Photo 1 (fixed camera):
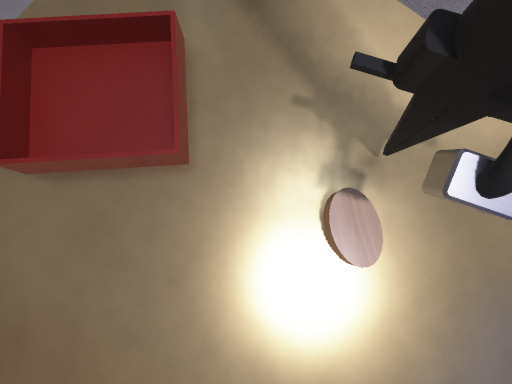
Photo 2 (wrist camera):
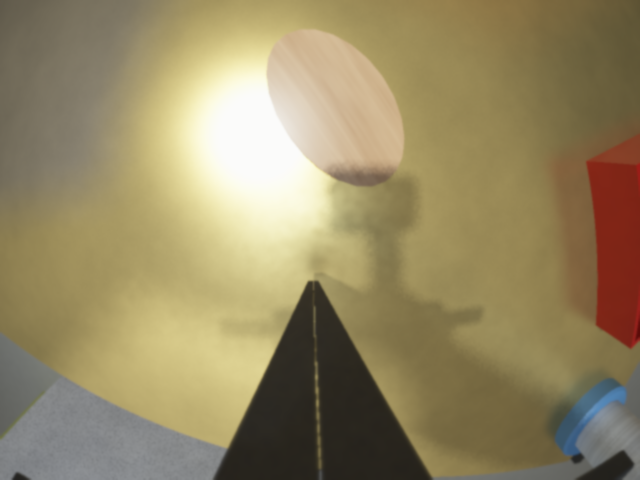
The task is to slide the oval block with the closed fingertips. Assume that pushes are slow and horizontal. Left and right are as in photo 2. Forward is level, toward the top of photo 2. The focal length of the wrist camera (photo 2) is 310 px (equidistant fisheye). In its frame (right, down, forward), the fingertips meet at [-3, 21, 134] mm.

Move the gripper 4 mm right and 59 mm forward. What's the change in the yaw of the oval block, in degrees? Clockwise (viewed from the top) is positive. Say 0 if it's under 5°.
0

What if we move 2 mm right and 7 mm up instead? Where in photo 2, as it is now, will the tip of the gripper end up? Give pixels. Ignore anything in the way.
[317, 293]
